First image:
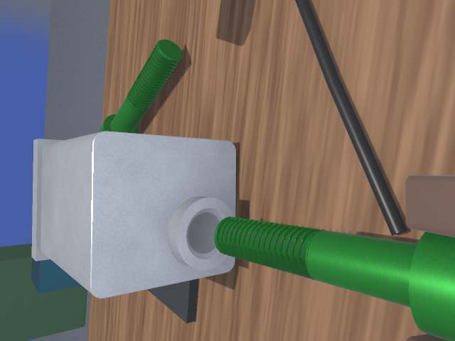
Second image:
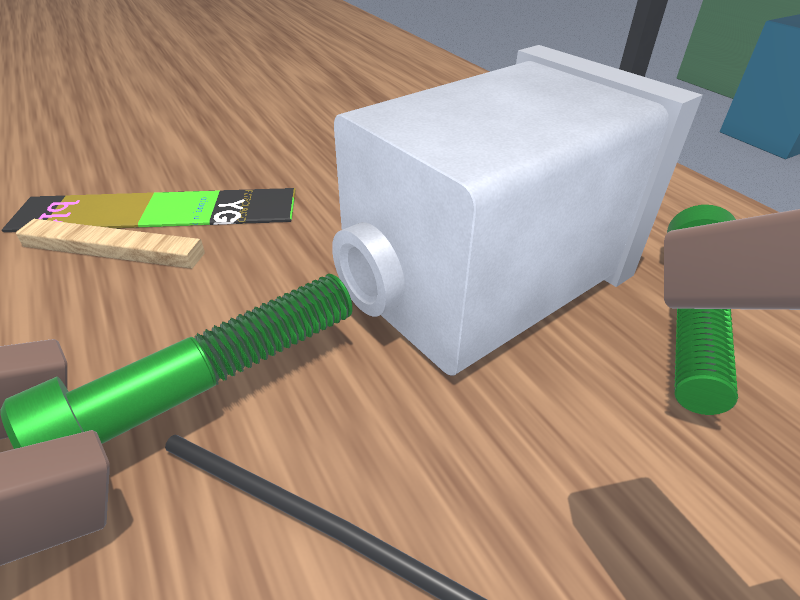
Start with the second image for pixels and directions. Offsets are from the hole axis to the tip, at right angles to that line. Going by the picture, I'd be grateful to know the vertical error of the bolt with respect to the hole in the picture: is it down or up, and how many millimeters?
Down, 3.6 mm

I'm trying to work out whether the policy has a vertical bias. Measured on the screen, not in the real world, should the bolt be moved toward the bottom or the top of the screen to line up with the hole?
Top

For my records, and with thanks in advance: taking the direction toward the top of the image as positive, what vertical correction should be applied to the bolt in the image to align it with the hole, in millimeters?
+3.6 mm

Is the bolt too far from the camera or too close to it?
Too far from the camera, by 3.7 mm.

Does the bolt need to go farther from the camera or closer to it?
Closer to the camera, by 3.7 mm.
